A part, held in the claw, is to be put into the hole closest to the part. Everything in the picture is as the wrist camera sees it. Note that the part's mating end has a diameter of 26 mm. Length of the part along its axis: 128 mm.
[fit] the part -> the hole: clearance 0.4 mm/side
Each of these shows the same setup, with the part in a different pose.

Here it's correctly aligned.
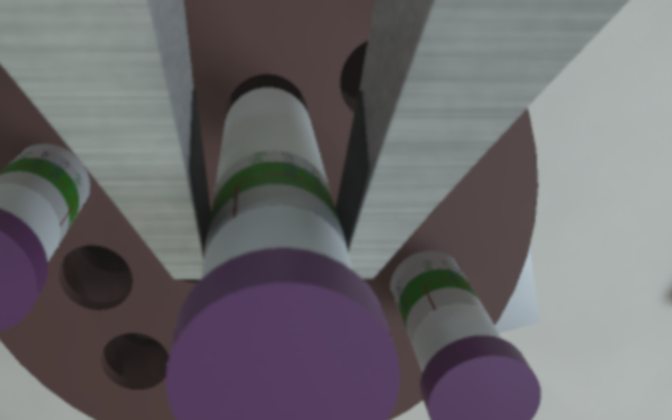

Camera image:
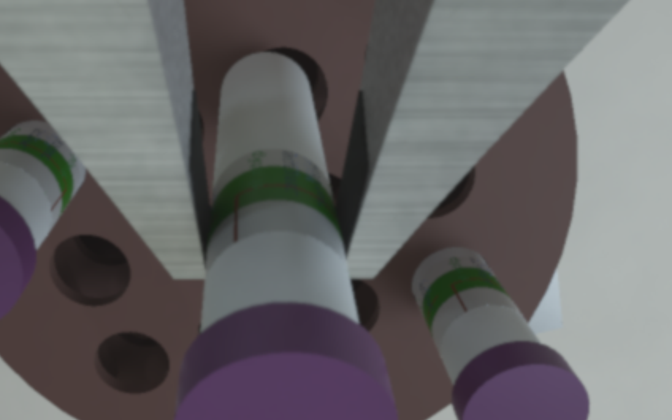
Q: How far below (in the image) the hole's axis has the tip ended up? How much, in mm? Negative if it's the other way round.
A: 0.0

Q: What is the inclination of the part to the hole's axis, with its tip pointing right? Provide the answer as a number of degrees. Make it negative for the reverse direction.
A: -0.4

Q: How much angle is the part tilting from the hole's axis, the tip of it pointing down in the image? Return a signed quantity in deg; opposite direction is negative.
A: -8.6

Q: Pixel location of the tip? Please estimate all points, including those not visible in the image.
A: [265, 95]

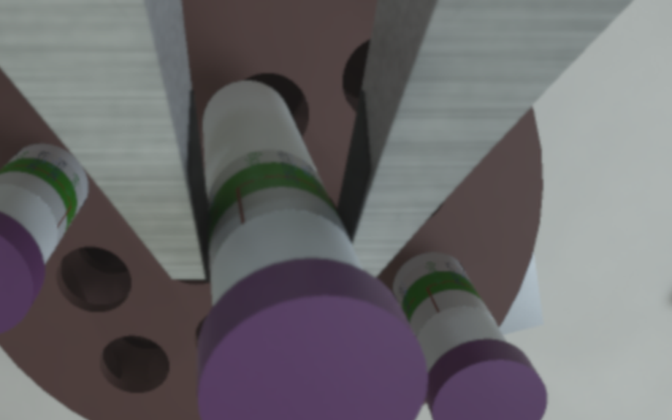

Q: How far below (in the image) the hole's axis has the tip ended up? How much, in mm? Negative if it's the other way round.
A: -1.2

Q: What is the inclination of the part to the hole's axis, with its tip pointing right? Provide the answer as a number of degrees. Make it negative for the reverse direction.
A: -4.7

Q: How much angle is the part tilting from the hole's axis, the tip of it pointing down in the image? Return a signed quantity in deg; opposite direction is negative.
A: -1.7

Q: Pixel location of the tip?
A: [246, 124]

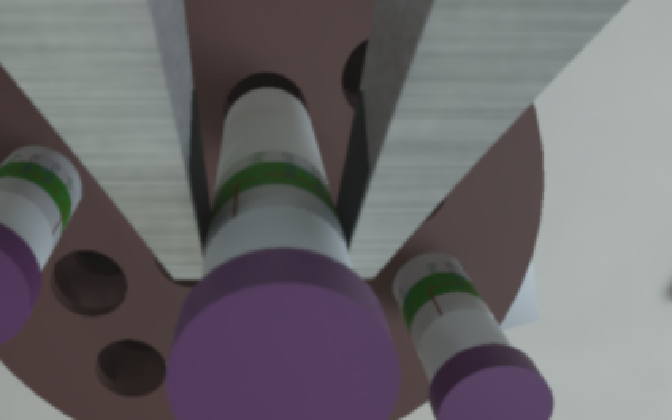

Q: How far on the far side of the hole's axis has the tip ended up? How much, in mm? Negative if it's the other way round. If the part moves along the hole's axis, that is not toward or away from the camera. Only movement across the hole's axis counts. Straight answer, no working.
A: 1.9

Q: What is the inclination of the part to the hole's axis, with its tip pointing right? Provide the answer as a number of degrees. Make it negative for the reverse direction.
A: 1.1

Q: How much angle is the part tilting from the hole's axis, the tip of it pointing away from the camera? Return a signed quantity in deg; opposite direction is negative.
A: 1.1

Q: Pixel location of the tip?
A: [267, 130]

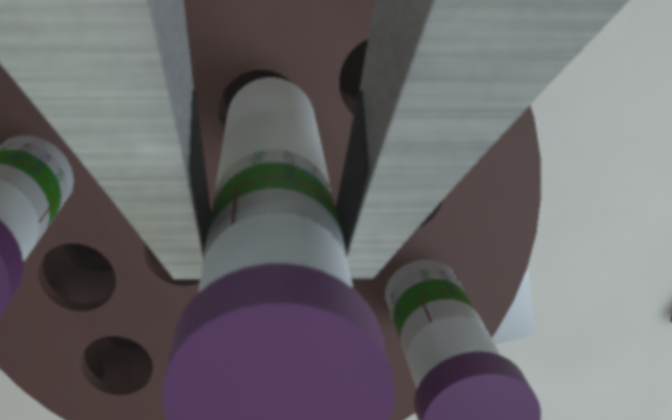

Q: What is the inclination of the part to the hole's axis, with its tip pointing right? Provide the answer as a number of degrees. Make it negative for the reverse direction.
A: 0.7

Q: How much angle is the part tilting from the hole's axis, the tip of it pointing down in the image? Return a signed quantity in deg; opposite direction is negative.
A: -2.4

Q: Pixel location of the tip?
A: [270, 121]

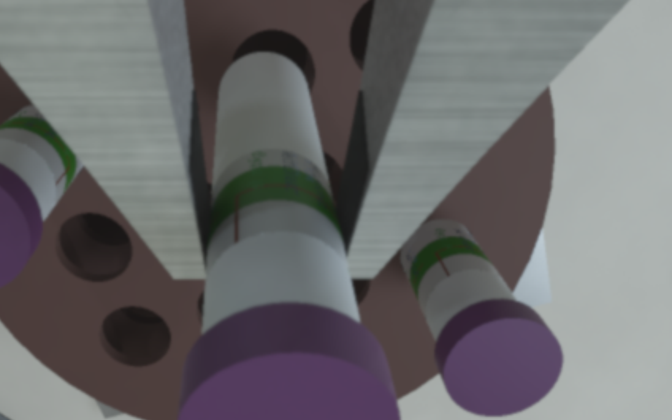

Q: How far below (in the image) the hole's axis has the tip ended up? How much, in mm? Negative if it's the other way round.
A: 2.9

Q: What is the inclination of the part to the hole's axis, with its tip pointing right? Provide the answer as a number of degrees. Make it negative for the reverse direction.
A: -0.9

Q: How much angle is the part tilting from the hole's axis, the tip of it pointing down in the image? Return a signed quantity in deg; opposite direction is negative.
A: -8.7

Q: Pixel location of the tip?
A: [263, 95]

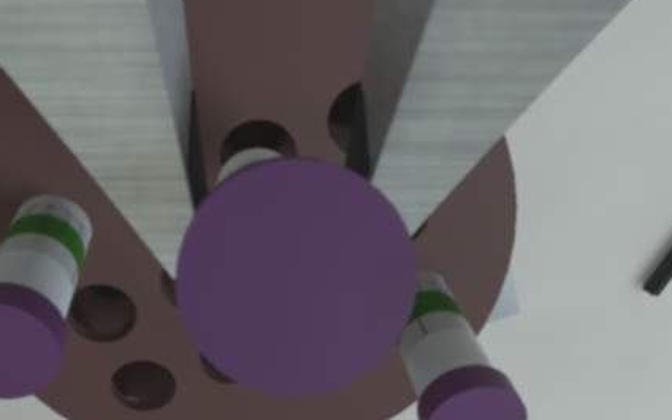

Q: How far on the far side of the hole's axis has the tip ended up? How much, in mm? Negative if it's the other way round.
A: 1.8

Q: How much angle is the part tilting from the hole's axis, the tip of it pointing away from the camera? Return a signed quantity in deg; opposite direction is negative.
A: 18.5

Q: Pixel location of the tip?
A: [258, 190]

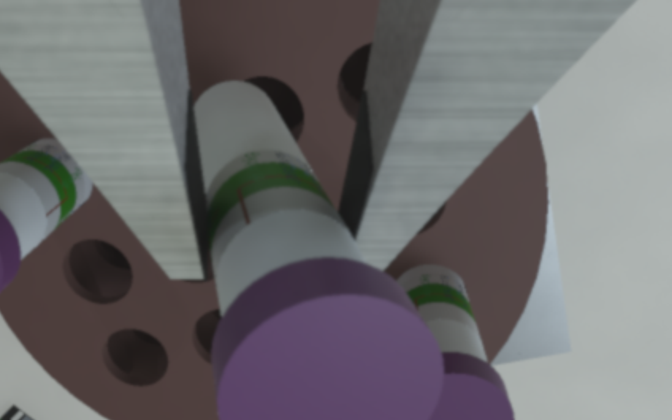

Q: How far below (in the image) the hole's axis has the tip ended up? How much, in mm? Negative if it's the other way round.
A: -2.3

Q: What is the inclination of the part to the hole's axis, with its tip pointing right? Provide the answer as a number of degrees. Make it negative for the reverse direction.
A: -15.5

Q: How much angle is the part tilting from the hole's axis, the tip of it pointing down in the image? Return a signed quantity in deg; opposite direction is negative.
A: -3.2

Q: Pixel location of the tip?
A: [233, 124]
